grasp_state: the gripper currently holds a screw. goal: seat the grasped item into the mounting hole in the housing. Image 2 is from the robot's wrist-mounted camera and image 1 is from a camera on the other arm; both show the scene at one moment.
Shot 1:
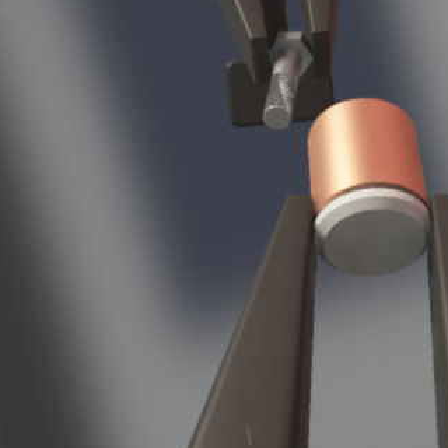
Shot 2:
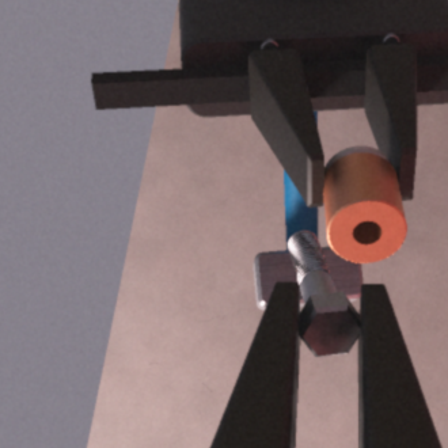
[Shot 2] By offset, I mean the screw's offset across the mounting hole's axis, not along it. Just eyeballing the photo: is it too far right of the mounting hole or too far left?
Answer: It's too far left.
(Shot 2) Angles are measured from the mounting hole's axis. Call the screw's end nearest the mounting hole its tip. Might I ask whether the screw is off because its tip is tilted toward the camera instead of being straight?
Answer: No
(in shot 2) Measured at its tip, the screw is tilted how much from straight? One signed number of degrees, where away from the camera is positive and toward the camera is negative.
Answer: +9°
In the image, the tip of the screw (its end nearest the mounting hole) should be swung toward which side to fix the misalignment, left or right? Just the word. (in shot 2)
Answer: right
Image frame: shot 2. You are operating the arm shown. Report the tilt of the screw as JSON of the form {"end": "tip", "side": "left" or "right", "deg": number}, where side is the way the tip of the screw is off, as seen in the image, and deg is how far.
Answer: {"end": "tip", "side": "left", "deg": 8}
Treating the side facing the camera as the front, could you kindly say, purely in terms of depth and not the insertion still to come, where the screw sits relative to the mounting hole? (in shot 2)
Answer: In front of it
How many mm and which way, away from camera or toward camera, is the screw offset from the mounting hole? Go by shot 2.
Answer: 21 mm toward the camera.
